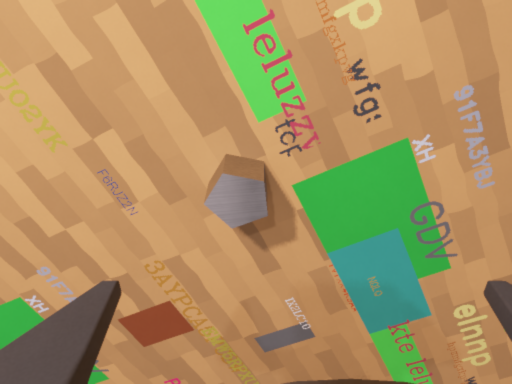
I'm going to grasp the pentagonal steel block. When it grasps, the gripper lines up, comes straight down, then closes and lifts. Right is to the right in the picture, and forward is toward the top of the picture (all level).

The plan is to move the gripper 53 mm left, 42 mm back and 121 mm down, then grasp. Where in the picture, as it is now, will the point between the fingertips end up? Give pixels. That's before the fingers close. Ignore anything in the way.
[187, 188]

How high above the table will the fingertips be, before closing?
10 mm

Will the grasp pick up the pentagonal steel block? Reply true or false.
true

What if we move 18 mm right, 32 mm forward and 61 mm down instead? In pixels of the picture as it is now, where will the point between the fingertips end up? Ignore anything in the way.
[344, 96]

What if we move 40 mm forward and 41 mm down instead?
[298, 92]

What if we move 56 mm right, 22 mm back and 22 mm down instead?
[455, 289]

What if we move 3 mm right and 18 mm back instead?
[306, 331]

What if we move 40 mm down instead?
[292, 205]

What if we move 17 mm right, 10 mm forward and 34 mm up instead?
[413, 383]

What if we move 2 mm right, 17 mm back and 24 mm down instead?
[298, 272]
